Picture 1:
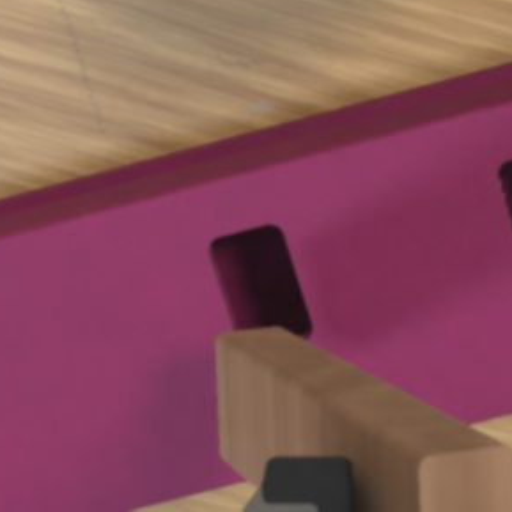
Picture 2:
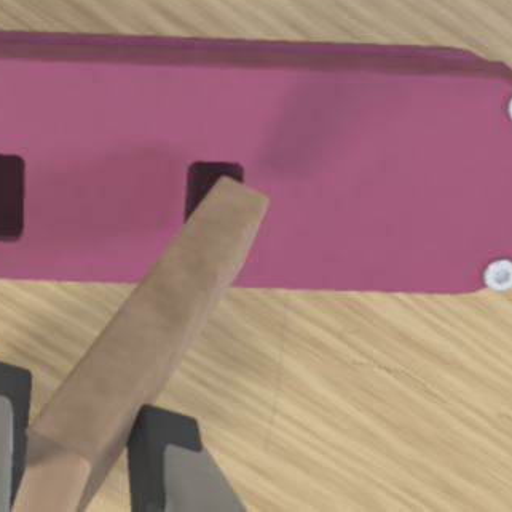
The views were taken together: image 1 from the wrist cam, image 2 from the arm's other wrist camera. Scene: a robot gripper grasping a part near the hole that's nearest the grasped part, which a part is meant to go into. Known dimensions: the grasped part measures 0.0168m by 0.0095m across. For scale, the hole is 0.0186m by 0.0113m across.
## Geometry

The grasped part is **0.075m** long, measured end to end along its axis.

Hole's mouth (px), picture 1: (260, 289)
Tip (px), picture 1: (252, 393)
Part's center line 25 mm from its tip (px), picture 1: (309, 432)
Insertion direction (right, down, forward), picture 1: [0.01, -0.22, 0.98]
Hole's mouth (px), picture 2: (213, 205)
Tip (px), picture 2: (230, 223)
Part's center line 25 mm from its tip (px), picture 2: (181, 293)
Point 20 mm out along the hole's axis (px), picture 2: (225, 248)
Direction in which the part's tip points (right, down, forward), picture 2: [0.42, -0.35, 0.83]
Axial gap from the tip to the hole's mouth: 22 mm
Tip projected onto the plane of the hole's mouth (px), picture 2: (217, 178)
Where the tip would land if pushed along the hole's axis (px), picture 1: (270, 326)
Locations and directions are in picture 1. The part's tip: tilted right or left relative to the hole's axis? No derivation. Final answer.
Left
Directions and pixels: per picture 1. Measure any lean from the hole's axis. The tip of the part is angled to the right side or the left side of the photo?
It is angled to the left side.
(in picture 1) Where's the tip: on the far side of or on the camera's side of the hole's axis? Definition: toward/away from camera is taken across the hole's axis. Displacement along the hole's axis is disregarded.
Far side
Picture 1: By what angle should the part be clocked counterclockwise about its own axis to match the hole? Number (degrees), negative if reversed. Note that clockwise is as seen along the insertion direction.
16
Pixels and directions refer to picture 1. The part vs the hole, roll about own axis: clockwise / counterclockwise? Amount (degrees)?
16 degrees clockwise
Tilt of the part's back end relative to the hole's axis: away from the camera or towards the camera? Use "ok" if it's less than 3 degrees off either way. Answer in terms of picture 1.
Towards
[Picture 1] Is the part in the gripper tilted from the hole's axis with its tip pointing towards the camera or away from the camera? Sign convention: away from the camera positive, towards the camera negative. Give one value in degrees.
19
